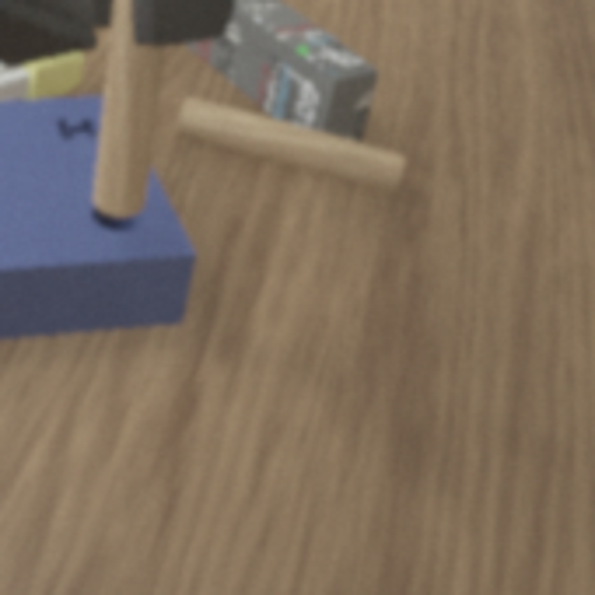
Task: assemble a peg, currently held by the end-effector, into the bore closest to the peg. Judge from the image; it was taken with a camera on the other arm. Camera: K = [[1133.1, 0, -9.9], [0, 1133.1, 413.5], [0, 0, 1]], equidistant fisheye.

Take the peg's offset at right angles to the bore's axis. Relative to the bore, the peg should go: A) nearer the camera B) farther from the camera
B

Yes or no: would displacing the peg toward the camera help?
No

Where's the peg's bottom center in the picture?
[119, 201]

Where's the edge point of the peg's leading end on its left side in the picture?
[93, 197]

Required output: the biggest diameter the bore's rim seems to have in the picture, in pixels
52 px

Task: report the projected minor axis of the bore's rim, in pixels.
30 px

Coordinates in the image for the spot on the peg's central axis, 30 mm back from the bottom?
[136, 69]

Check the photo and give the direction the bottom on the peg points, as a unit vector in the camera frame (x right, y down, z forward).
[-0.04, 0.70, 0.72]

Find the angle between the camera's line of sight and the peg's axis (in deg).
56°

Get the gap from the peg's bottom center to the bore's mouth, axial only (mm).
8.7 mm

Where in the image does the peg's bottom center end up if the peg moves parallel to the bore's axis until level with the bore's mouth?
[114, 236]
